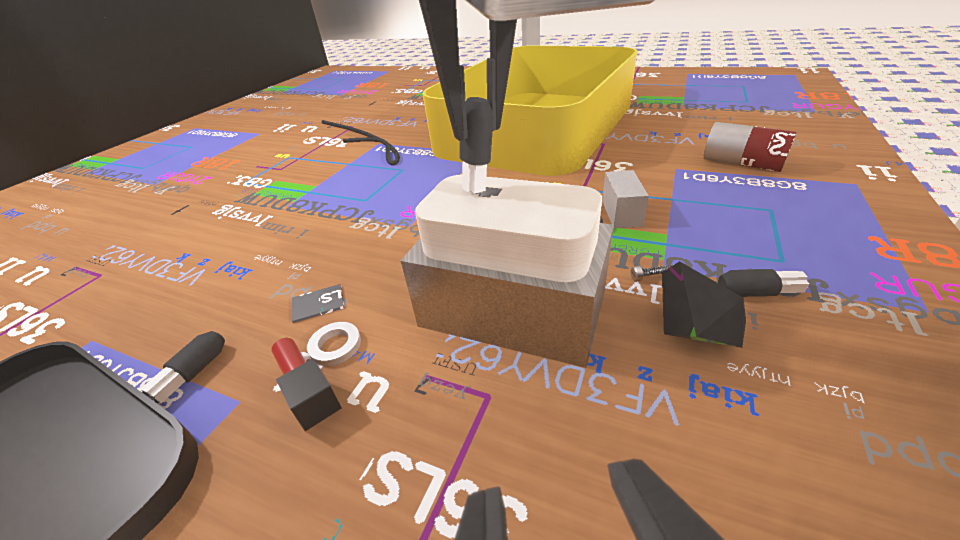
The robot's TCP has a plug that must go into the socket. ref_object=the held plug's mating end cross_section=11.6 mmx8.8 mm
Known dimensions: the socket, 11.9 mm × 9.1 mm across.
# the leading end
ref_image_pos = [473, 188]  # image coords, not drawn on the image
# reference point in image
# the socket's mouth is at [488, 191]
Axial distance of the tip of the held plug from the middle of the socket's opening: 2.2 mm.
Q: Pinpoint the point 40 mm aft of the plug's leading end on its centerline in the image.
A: [477, 107]
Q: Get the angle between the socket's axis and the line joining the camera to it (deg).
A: 62°
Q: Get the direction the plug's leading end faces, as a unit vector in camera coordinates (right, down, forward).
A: [-0.05, 0.83, 0.56]
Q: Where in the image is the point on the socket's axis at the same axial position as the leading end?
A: [487, 187]
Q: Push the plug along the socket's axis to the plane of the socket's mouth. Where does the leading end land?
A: [473, 192]
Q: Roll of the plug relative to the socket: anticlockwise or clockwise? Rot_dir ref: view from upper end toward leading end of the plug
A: clockwise
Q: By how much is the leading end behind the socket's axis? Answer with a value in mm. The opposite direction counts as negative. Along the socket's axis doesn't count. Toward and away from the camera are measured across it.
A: 0
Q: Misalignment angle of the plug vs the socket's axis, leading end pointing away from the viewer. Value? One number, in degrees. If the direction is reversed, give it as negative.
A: -4
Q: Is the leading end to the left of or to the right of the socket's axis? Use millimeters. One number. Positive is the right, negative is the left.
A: -7
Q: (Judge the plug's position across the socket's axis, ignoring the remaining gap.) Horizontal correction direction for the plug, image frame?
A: right
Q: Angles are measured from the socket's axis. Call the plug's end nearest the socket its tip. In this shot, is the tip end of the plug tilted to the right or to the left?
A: It's tilted to the left.
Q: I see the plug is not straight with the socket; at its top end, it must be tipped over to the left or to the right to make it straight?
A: It must be tipped to the left.
